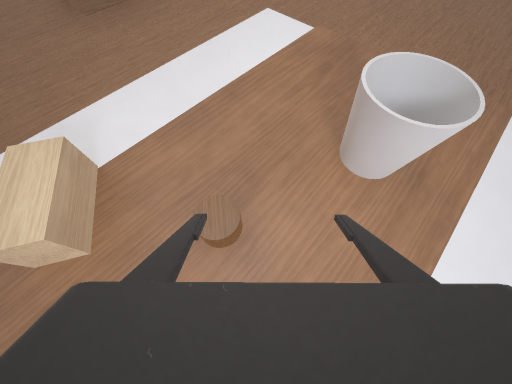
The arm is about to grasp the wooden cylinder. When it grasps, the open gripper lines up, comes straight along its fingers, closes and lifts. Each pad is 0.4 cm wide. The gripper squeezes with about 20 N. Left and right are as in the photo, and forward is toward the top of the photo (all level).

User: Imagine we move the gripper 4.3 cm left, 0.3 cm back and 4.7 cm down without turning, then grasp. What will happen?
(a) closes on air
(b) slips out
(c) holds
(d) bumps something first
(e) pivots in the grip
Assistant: b

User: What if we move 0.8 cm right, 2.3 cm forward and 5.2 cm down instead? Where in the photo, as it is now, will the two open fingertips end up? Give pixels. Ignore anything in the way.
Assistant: (229, 213) and (319, 214)

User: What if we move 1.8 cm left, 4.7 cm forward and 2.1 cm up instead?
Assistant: (181, 137) and (305, 138)

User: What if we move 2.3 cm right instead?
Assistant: (242, 216) and (368, 216)

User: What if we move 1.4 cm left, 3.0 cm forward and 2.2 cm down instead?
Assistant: (198, 190) and (300, 191)

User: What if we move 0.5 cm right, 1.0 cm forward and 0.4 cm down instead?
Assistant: (217, 204) and (337, 205)

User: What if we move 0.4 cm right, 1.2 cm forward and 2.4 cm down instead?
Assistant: (219, 212) and (325, 212)

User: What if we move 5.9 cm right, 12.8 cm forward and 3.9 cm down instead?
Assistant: (280, 118) and (355, 119)

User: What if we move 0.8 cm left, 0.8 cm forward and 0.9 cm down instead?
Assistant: (198, 210) and (316, 210)
